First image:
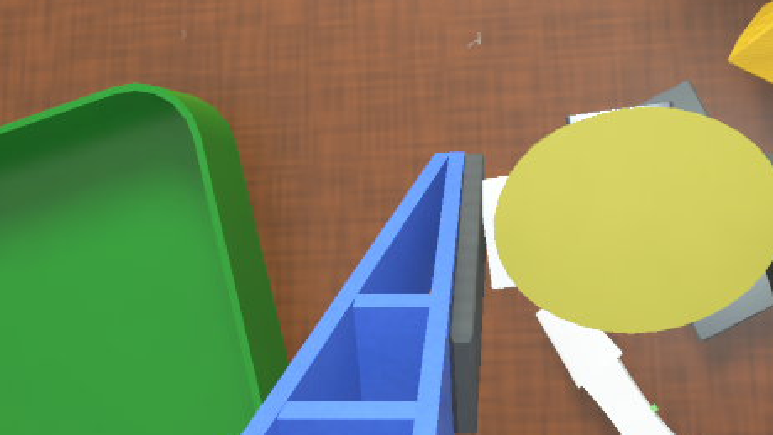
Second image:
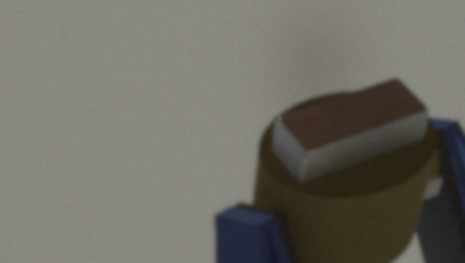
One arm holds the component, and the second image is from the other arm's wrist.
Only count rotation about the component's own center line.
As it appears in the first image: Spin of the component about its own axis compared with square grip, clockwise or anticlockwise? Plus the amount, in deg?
Anticlockwise, 8°
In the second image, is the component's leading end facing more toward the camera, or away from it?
Toward
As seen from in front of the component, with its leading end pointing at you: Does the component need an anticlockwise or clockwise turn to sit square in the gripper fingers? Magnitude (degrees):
Anticlockwise, 8°
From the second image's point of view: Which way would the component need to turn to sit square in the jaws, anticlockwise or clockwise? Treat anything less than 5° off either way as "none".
Anticlockwise
